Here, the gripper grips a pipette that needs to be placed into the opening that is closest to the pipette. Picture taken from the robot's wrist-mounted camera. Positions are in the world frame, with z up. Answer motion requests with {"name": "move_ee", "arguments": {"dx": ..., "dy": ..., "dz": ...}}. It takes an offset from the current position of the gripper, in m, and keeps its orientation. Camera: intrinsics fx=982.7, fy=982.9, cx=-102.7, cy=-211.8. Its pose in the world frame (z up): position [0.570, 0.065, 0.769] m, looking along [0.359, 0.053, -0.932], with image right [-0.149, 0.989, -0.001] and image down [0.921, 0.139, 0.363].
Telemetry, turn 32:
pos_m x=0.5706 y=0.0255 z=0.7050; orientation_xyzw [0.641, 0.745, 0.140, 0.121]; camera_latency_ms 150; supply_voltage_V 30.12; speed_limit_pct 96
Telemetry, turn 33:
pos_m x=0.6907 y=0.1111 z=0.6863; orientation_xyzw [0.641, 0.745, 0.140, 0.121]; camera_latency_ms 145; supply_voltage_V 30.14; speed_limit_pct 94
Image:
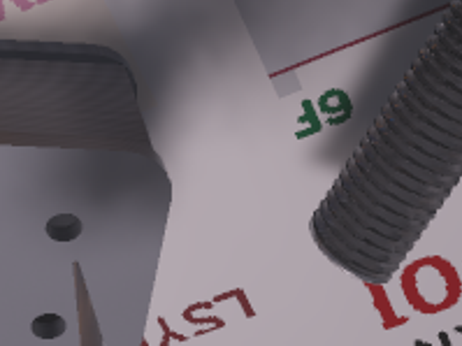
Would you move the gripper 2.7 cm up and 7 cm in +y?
{"name": "move_ee", "arguments": {"dx": 0.0000, "dy": 0.0700, "dz": 0.0270}}
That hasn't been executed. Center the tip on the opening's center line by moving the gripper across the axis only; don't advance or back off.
{"name": "move_ee", "arguments": {"dx": 0.0029, "dy": 0.0004, "dz": 0.0000}}
